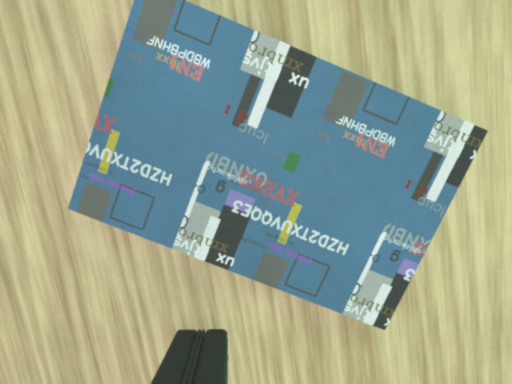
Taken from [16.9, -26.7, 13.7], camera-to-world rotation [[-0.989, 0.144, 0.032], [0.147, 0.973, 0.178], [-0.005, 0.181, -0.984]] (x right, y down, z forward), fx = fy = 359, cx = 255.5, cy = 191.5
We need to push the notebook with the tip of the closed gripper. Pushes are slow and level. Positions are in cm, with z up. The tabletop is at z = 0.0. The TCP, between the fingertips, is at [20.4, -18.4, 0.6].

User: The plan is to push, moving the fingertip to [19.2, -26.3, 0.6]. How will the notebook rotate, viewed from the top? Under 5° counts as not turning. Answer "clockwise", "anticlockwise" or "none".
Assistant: clockwise
